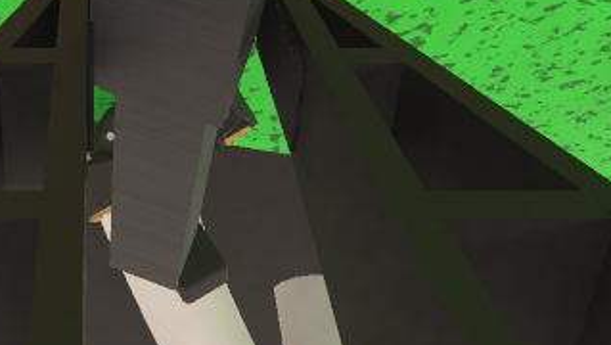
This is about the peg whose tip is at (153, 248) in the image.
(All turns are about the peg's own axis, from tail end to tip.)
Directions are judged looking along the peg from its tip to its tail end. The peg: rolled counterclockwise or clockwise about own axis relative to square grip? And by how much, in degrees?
counterclockwise, 21.8°
